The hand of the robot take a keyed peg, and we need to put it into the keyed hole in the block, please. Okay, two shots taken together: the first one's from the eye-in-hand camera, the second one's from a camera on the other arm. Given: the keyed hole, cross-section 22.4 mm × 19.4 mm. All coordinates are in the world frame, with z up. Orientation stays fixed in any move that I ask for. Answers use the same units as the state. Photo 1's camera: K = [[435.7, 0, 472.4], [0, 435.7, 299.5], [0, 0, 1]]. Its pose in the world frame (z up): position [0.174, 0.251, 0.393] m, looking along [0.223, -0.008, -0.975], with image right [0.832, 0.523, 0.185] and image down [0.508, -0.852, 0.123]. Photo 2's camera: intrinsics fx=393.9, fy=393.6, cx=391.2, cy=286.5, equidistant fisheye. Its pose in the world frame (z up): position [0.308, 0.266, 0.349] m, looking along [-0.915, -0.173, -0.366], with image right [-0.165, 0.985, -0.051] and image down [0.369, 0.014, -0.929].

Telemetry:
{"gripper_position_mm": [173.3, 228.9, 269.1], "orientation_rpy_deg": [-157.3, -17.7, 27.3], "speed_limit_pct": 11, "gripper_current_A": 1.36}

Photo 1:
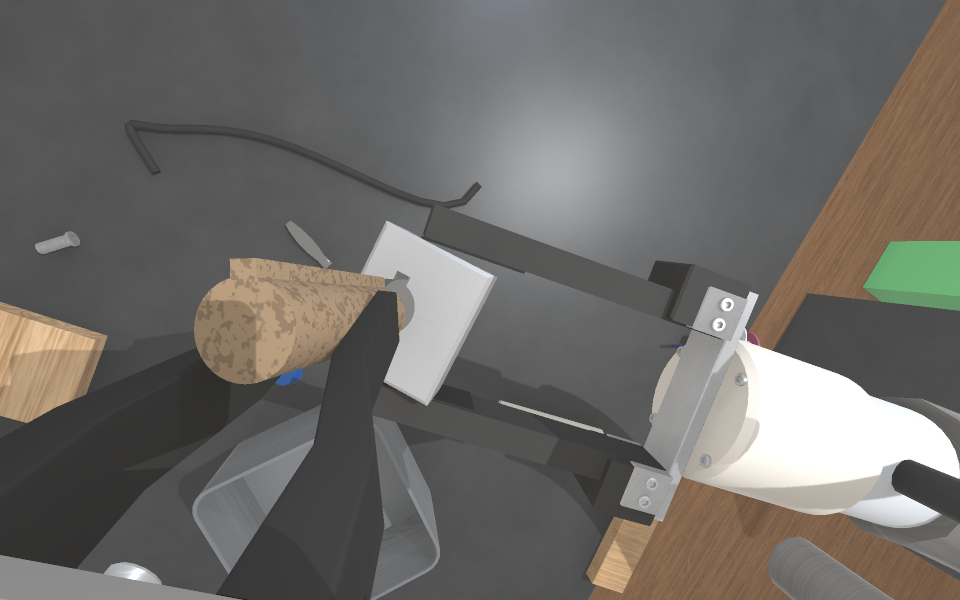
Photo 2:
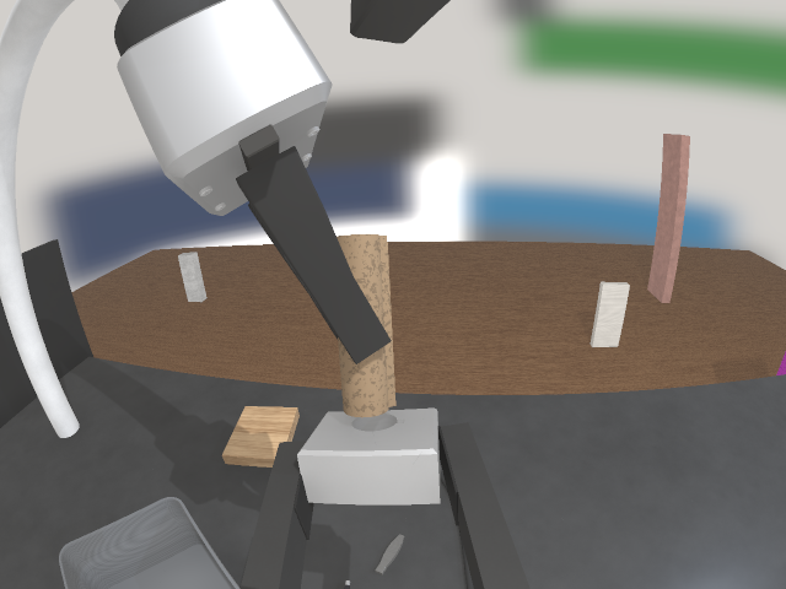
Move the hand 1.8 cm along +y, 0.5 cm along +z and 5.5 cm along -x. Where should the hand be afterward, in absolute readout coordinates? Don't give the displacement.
[118.3, 246.9, 274.1]
